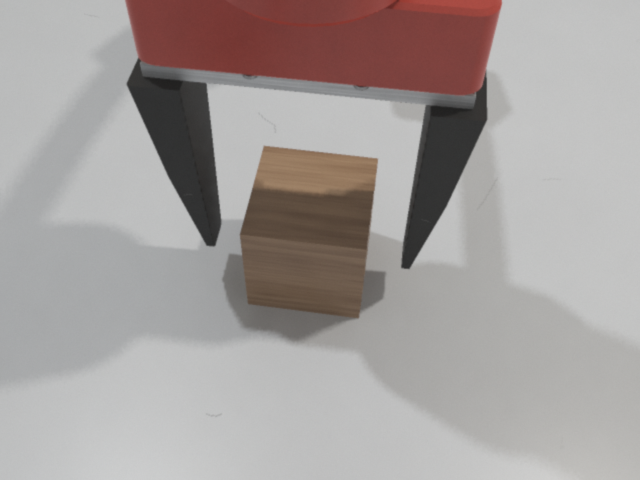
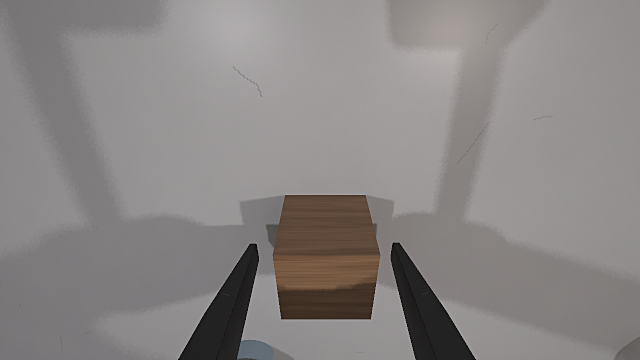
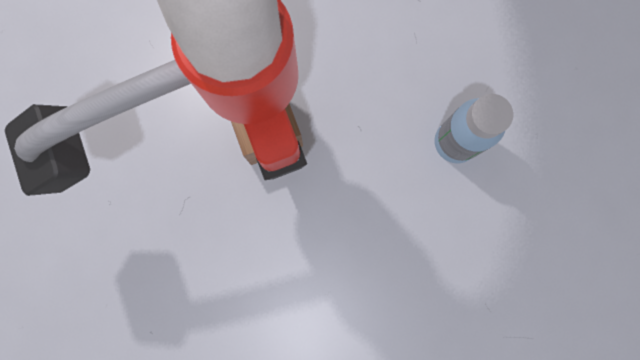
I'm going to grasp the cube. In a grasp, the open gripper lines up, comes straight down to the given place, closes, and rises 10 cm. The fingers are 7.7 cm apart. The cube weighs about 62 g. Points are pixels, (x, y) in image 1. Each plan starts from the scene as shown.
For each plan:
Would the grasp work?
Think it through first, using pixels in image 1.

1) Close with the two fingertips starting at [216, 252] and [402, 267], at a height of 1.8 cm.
Way in: clear.
The fingers overlap it by 2.9 cm from their tips.
Width at the pads: 4.7 cm
Once gripped, the pads press on it head-on.
Weight: about 62 g
Center of mass: [311, 232], 1.0 cm horizontally from the middle of where it's gripped
The pads can hold that.
Answer: Yes

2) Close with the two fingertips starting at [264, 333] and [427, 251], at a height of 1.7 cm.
Way in: clear.
The fingers overlap it by 3.0 cm from their tips.
They meet a corner or a slope.
That's too steep for friction to hold.
Answer: No

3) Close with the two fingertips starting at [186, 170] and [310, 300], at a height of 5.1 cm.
Way in: clear.
Between the pads: nothing. They close 0.4 cm short of it.
Answer: No

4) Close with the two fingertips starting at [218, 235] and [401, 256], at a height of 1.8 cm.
Way in: clear.
The fingers overlap it by 2.9 cm from their tips.
Width at the pads: 4.6 cm
Once gripped, the pads press on it head-on.
Weight: about 62 g
Center of mass: [311, 232], 0.3 cm horizontally from the middle of where it's gripped
The pads can hold that.
Answer: Yes

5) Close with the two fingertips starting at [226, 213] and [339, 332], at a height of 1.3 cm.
Way in: clear.
The fingers overlap it by 3.4 cm from their tips.
They meet a corner or a slope.
That's too steep for friction to hold.
Answer: No

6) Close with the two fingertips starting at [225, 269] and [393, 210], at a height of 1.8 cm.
Way in: clear.
The fingers overlap it by 2.9 cm from their tips.
Width at the pads: 6.4 cm
Once gripped, the pads press on it head-on.
Weight: about 62 g
Center of mass: [311, 232], 0.1 cm horizontally from the middle of where it's gripped
The pads can hold that.
Answer: Yes

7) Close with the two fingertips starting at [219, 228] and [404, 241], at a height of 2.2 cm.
Way in: clear.
The fingers overlap it by 2.5 cm from their tips.
Width at the pads: 4.7 cm
Once gripped, the pads press on it head-on.
Weight: about 62 g
Center of mass: [311, 232], 0.1 cm horizontally from the middle of where it's gripped
The pads can hold that.
Answer: Yes

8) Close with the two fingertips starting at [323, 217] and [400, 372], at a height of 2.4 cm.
Way in: a finger hits the cube at [336, 176].
Answer: No
